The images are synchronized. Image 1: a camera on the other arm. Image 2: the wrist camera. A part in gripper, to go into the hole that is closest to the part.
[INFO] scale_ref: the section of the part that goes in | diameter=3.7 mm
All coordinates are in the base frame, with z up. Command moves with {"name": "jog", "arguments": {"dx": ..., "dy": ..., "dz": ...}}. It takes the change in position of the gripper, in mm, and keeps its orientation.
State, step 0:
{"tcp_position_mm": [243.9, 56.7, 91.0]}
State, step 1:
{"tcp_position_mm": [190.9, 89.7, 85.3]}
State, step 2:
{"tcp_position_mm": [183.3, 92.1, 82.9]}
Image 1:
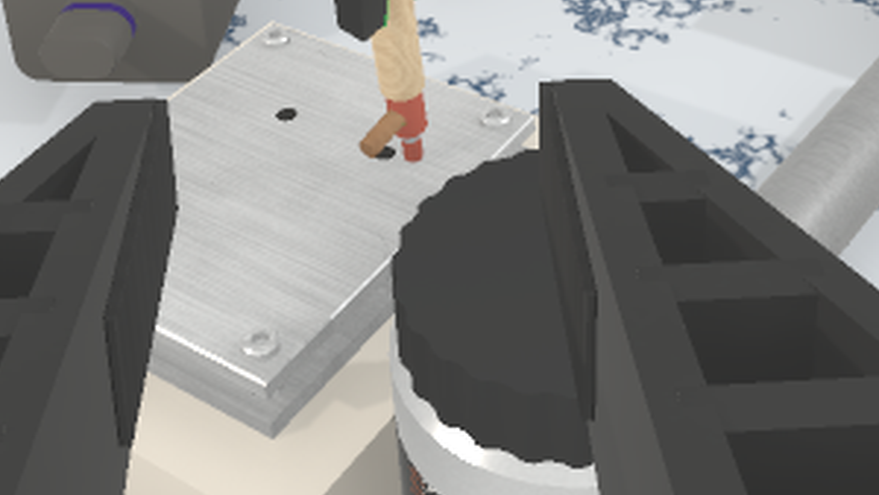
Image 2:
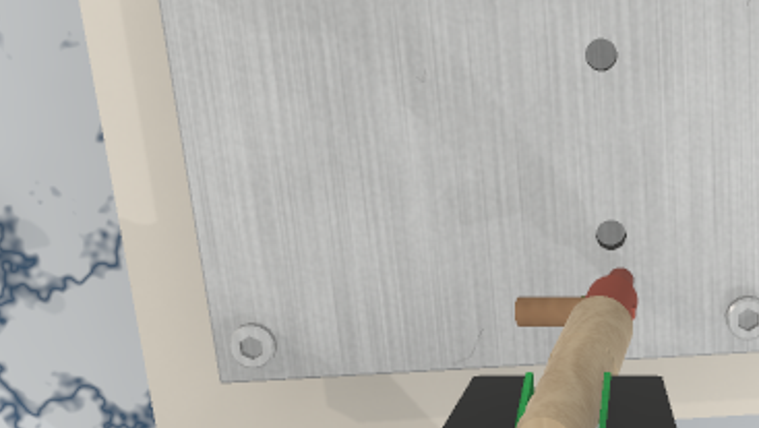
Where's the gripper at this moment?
[183.3, 92.1, 82.9]
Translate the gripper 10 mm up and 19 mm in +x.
{"name": "jog", "arguments": {"dx": 19.0, "dy": 0.0, "dz": 10.0}}
